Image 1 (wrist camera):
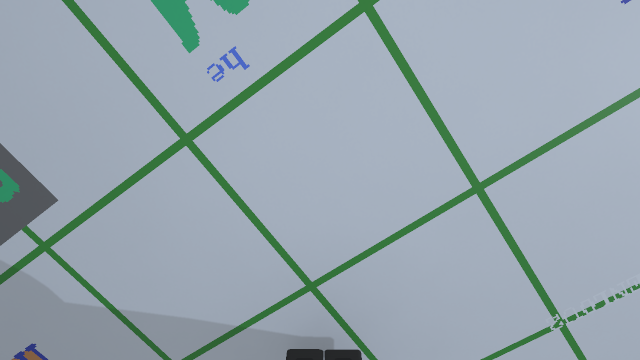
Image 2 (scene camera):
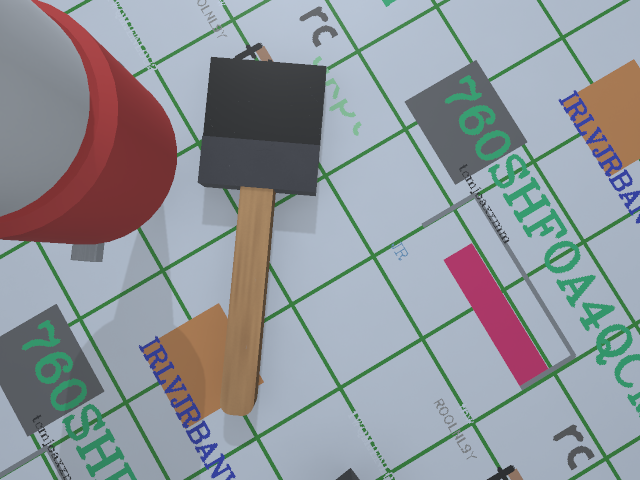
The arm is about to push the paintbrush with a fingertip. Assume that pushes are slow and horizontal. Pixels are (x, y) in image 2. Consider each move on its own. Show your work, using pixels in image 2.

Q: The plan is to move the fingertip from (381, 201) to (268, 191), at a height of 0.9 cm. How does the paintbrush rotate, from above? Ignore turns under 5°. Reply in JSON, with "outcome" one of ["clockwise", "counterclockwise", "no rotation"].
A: Center of mass: (258, 187)
Looking along the push, its line passes 0.2 cm left of the center of mass.
That leaves almost no lever to turn it.
Answer: {"outcome": "no rotation"}

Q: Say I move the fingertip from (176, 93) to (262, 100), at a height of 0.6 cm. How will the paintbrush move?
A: Center of mass: (258, 187)
Looking along the push, its line passes 5.0 cm left of the center of mass.
Pushing on the left turns it clockwise.
Answer: It slides, and turns clockwise by about 15° (seen from above).
